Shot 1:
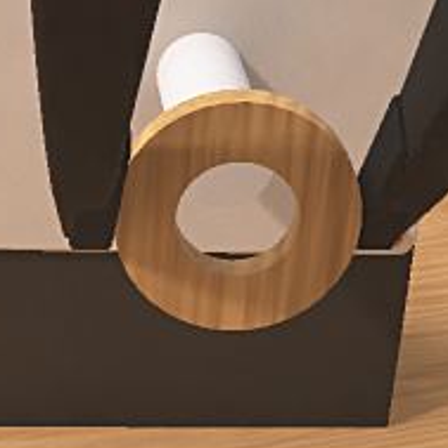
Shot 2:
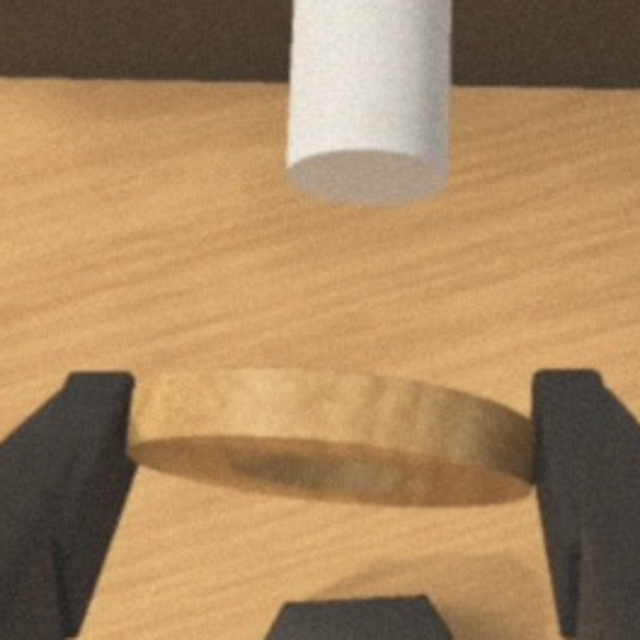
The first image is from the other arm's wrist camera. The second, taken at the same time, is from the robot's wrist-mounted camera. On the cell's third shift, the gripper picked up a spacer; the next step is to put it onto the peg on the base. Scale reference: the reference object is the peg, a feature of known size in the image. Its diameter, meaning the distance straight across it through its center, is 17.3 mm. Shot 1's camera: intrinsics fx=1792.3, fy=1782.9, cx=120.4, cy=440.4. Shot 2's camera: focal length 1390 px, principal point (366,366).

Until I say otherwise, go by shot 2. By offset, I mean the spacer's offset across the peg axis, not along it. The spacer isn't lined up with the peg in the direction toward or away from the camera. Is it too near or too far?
Too near
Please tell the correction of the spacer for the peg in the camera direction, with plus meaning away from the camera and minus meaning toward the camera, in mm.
+3.8 mm
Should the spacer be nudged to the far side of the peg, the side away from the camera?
Yes
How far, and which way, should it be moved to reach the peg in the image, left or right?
2.4 mm right
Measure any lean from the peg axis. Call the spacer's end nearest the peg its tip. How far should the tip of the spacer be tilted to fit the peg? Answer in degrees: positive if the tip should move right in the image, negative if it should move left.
-3°
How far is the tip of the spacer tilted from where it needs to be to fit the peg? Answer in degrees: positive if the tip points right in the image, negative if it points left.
+3°
